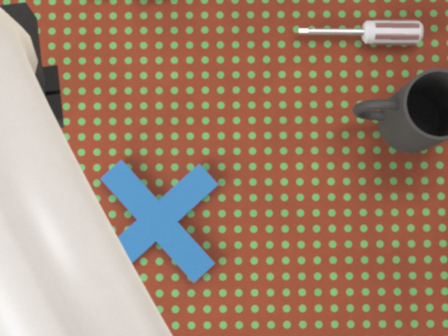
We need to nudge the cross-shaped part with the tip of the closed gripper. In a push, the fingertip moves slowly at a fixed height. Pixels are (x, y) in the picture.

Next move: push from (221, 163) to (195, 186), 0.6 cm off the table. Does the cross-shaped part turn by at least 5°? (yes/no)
no
